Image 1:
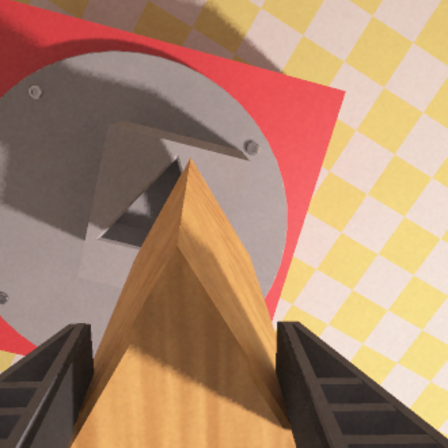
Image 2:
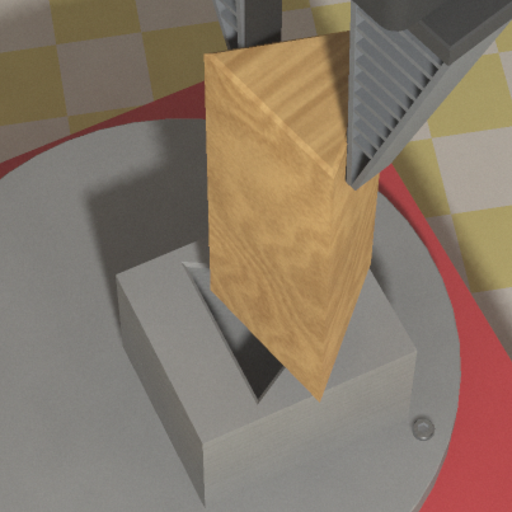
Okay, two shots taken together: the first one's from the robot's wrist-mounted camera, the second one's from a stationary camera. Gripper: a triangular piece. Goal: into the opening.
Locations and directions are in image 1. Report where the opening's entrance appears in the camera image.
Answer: [161, 221]
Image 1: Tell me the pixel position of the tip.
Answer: [192, 224]
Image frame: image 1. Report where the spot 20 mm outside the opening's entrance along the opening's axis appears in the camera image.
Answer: [157, 234]
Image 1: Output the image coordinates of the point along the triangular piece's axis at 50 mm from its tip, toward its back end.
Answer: [189, 268]
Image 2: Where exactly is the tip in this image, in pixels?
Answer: [300, 319]
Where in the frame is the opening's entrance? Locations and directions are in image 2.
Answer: [264, 312]
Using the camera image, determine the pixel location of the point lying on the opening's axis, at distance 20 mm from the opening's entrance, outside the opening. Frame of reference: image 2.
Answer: [265, 276]
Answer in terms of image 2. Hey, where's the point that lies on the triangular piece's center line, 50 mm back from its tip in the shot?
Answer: [304, 225]
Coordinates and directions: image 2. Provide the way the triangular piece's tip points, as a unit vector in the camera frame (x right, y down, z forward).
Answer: [0.04, 0.52, 0.85]
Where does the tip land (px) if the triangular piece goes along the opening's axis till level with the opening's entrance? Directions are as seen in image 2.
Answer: [299, 340]
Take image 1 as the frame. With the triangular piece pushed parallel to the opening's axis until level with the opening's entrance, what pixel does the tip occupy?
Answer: [192, 217]
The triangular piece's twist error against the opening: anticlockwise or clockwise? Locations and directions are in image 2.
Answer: The twist error is anticlockwise.
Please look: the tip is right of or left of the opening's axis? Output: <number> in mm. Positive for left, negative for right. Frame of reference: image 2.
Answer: -9.6
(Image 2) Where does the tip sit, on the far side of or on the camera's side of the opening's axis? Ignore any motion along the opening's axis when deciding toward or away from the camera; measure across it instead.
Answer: camera's side
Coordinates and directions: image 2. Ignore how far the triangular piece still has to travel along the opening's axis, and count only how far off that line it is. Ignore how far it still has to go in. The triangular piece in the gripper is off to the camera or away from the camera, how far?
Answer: To the camera, 8.1 mm.
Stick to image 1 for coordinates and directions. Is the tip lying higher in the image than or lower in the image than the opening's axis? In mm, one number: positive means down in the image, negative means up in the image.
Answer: -1.7
